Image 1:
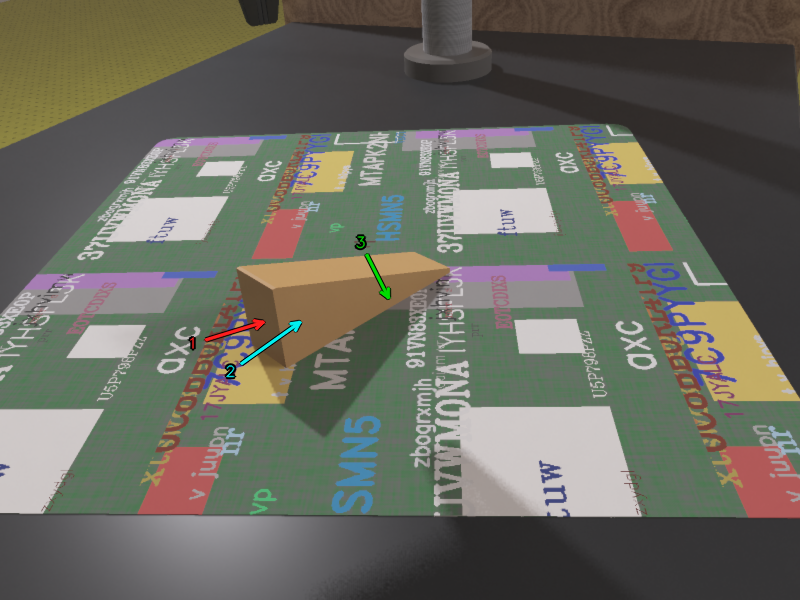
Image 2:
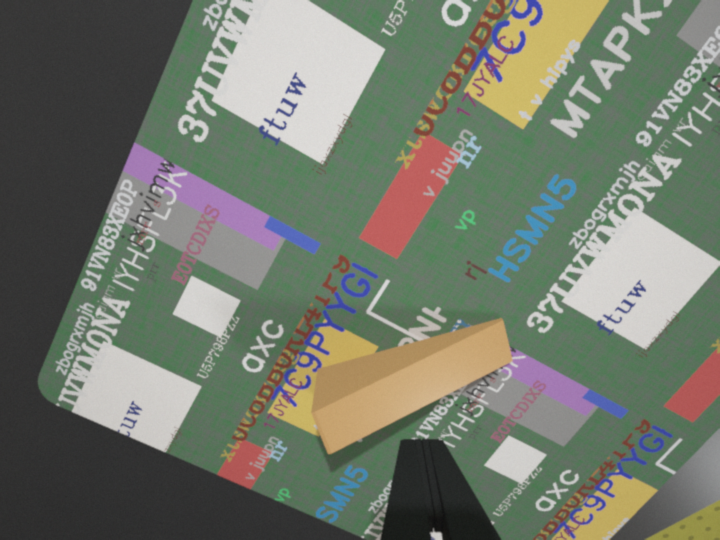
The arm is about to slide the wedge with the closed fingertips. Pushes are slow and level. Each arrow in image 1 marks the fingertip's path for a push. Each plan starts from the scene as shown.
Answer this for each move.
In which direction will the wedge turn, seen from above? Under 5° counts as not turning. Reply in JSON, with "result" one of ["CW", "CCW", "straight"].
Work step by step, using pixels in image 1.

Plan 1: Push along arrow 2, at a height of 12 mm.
Center of mass: (329, 295)
Path: (241, 363) to (299, 322)
The line of the push goes through the center of mass.
That leaves almost no lever to turn it.
Answer: {"result": "straight"}

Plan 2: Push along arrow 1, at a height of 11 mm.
Center of mass: (329, 295)
Path: (206, 339) to (263, 322)
The line of the push goes through the center of mass.
That leaves almost no lever to turn it.
Answer: {"result": "straight"}
